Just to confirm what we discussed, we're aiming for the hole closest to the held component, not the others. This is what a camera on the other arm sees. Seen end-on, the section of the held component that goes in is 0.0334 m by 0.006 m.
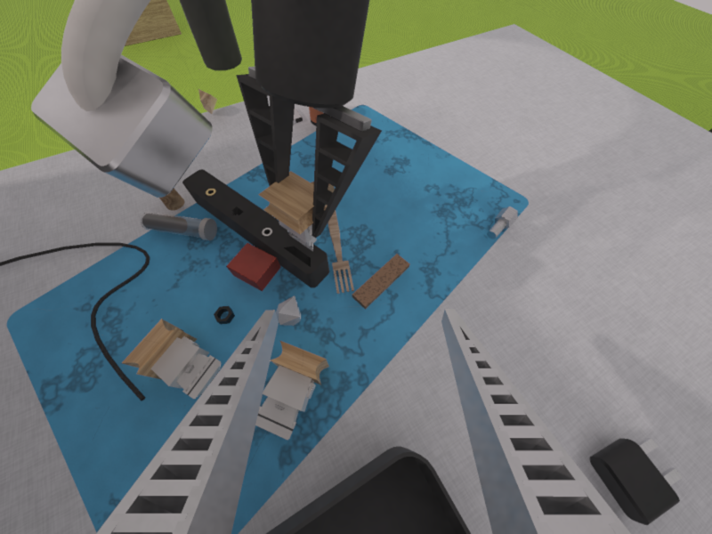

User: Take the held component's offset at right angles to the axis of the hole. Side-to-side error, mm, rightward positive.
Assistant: 7.4 mm
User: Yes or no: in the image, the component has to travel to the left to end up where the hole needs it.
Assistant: Yes
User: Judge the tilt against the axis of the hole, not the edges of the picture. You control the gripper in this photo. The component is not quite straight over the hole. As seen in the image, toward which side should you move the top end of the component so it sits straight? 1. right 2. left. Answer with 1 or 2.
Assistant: 2
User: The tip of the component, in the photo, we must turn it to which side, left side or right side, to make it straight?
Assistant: right
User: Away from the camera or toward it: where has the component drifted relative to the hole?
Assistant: Away from it
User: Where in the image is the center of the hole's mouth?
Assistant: x=299, y=254
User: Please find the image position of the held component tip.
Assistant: x=303, y=241
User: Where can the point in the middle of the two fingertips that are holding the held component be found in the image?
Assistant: x=298, y=223
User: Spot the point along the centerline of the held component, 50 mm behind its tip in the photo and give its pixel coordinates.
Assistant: x=296, y=206
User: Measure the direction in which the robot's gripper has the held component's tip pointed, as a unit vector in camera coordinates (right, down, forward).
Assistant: [-0.04, 0.53, 0.85]
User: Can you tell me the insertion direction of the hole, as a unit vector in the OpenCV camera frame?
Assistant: [-0.01, 0.49, 0.87]
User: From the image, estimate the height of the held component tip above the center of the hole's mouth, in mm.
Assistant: 8.8 mm
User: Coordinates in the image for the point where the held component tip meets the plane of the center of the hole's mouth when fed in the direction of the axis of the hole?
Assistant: x=304, y=246
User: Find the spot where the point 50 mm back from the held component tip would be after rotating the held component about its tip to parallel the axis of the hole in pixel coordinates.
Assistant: x=294, y=208
